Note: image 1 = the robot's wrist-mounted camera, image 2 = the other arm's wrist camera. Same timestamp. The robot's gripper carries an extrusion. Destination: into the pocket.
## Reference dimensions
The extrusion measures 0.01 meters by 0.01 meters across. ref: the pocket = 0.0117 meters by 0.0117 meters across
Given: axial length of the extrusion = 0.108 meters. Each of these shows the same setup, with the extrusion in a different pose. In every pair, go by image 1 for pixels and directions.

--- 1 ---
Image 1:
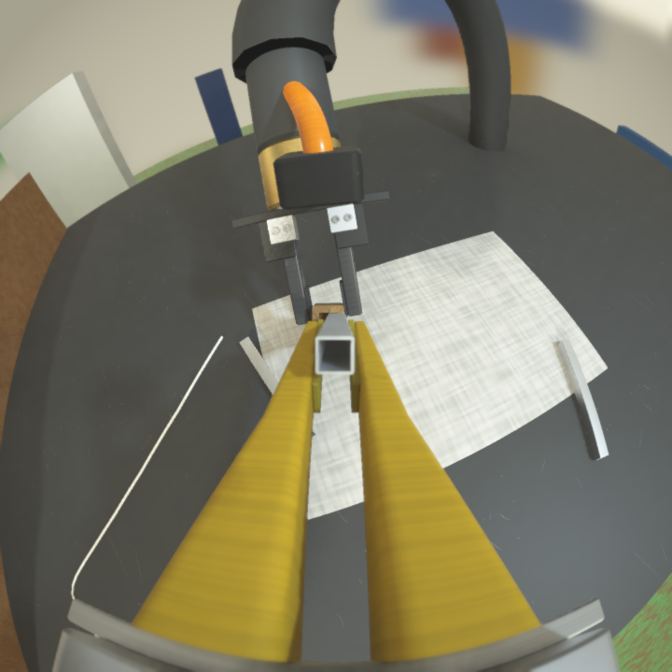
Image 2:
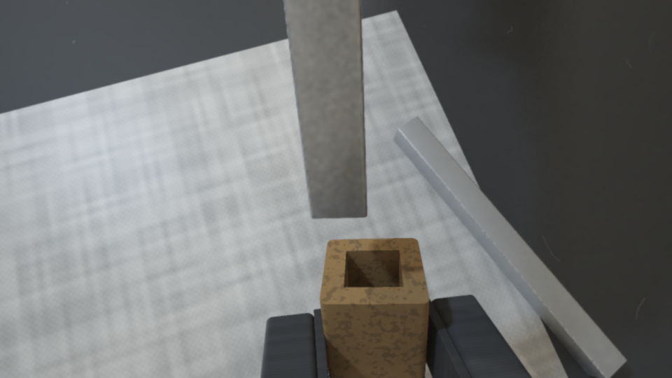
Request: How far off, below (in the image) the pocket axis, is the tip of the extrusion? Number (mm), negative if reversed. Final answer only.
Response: -2
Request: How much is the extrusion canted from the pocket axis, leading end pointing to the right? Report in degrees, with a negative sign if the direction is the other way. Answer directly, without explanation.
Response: 0
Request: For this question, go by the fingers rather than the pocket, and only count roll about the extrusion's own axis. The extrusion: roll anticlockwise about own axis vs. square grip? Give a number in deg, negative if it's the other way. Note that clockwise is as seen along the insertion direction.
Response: 0
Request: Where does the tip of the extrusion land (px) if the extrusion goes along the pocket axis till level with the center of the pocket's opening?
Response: [336, 317]
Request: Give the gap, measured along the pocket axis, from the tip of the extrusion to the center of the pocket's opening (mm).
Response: 17

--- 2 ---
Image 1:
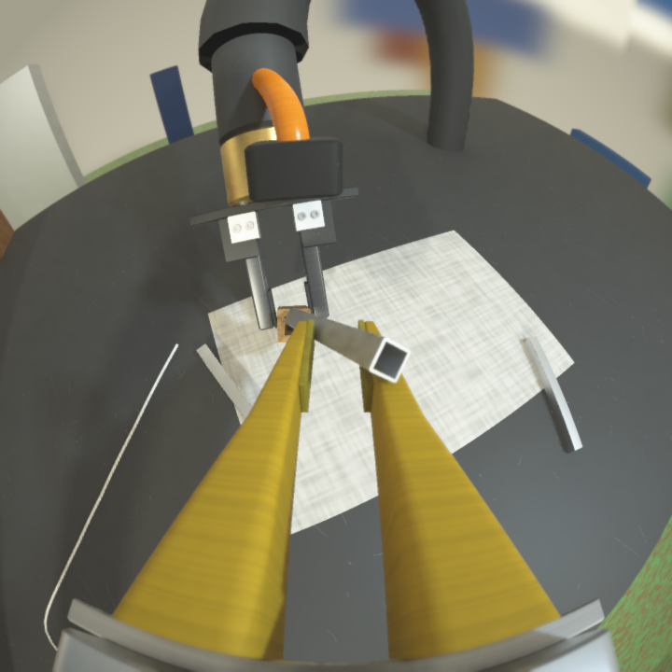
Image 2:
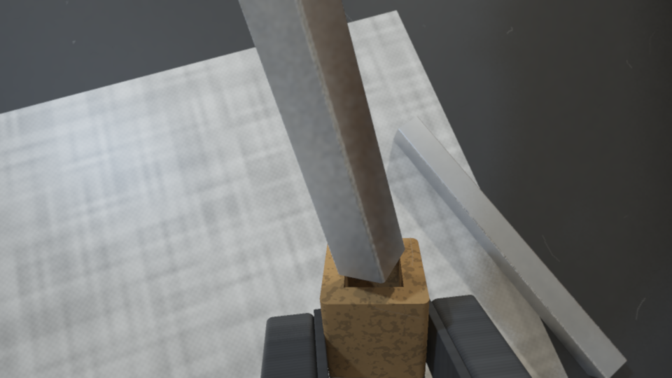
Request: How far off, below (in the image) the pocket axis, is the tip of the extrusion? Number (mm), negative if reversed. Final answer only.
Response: -5
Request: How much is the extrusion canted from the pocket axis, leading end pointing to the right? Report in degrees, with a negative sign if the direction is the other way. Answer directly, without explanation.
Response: -12
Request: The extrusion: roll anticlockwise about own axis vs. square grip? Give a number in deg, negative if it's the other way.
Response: -28
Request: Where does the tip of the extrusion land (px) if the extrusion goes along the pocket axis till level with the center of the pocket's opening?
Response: [294, 317]
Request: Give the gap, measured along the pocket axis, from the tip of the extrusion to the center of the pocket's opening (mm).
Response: 6
